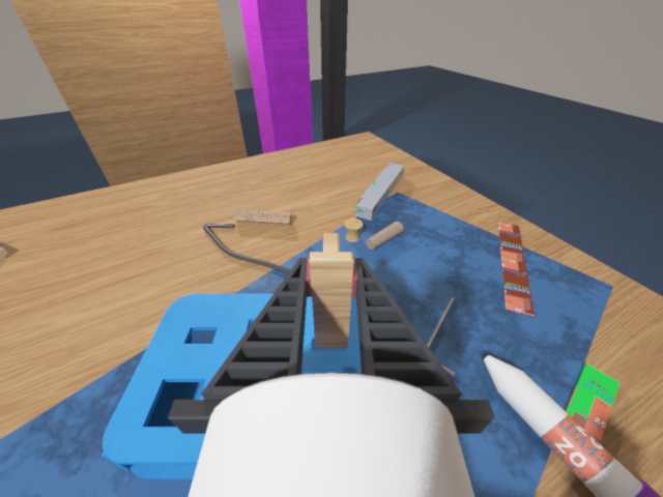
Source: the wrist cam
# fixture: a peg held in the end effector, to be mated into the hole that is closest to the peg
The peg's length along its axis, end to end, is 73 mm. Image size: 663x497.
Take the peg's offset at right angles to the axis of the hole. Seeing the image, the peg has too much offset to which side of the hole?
The right
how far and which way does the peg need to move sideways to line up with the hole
1.9 mm left
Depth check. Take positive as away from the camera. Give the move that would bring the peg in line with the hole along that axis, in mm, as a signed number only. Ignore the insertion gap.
+7.0
